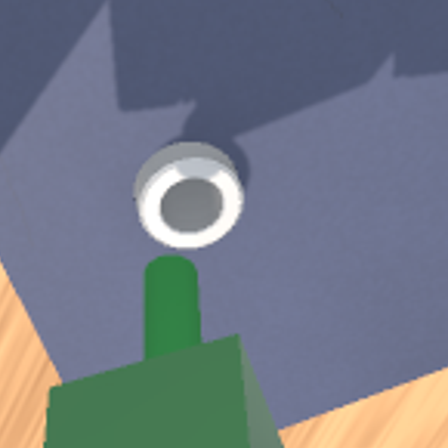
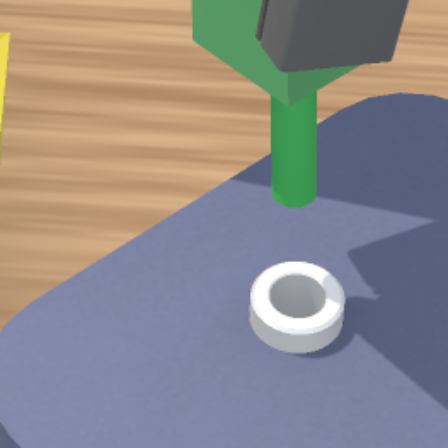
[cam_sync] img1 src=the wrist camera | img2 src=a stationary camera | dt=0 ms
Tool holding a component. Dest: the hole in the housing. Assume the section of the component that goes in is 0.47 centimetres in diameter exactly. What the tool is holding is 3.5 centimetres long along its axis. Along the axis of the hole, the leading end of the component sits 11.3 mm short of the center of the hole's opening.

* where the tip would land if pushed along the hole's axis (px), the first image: (152, 204)
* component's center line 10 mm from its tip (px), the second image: (293, 121)
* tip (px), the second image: (294, 196)
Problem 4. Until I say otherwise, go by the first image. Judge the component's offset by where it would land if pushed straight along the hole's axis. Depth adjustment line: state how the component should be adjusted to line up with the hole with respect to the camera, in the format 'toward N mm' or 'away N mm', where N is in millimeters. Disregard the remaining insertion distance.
away 1.4 mm
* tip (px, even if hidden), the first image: (170, 273)
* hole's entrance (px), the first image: (192, 206)
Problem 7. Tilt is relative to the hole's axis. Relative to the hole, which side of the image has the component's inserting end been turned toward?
Right
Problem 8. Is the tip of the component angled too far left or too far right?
Too far right
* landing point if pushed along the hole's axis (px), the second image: (288, 267)
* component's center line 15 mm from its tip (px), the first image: (173, 387)
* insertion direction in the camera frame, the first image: [-0.17, -0.50, 0.85]
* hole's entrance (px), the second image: (297, 294)
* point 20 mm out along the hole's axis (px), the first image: (232, 336)
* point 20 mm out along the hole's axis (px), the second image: (308, 165)
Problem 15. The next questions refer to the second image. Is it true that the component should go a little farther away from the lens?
No
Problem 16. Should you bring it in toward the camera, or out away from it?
In toward the camera
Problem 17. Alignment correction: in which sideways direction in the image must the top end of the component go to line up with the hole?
Right
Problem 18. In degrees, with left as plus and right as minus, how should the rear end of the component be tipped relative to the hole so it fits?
-3.9°
